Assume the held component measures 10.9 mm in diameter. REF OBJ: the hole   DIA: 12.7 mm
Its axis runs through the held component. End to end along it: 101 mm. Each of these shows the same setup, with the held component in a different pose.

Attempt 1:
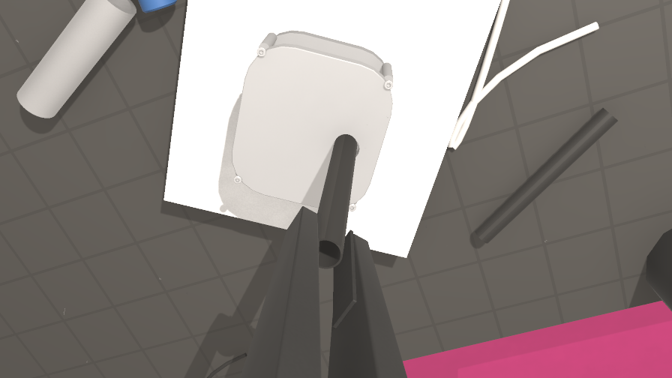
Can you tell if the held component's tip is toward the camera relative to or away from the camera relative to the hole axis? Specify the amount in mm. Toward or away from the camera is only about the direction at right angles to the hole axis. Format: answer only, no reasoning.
3 mm toward
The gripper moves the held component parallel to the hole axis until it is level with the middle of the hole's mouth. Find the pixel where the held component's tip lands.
(345, 143)
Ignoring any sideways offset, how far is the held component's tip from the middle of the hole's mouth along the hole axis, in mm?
2 mm

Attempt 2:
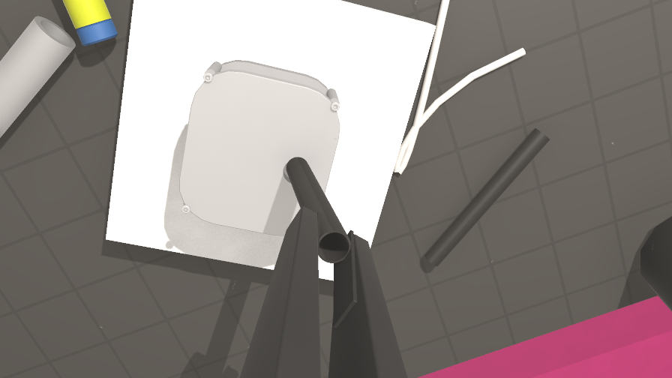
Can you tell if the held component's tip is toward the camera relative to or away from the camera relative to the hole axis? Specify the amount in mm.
2 mm toward
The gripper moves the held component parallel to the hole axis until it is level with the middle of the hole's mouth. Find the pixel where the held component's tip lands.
(297, 167)
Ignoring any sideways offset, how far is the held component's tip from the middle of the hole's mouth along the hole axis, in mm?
1 mm

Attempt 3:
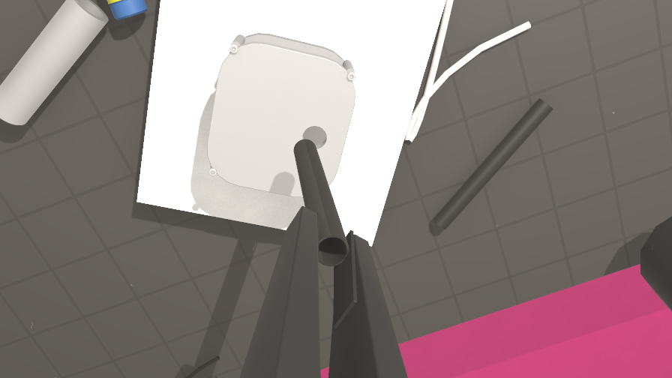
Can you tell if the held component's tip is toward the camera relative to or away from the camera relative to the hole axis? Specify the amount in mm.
3 mm toward
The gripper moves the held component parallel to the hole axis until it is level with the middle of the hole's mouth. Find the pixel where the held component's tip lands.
(305, 133)
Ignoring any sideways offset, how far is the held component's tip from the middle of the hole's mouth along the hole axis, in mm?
26 mm
